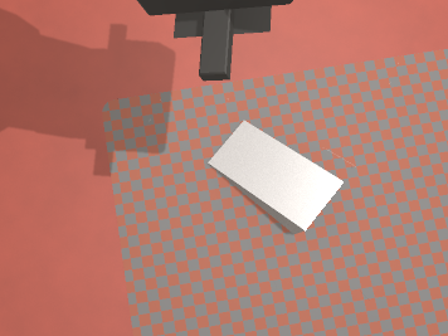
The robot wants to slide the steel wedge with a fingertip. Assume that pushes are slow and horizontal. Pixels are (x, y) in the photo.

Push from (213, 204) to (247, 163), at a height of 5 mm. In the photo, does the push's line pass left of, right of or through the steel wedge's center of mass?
Left of it

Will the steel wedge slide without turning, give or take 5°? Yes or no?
No
